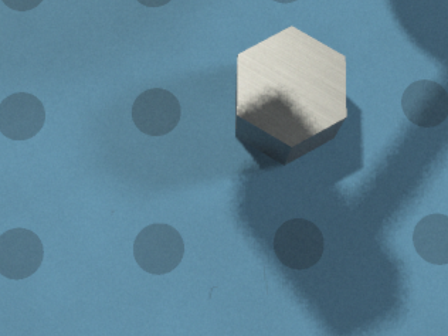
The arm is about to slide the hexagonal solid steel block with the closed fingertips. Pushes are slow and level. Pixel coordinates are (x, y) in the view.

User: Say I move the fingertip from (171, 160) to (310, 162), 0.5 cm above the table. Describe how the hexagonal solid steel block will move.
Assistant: It slides, and turns counterclockwise by about 45° (seen from above).
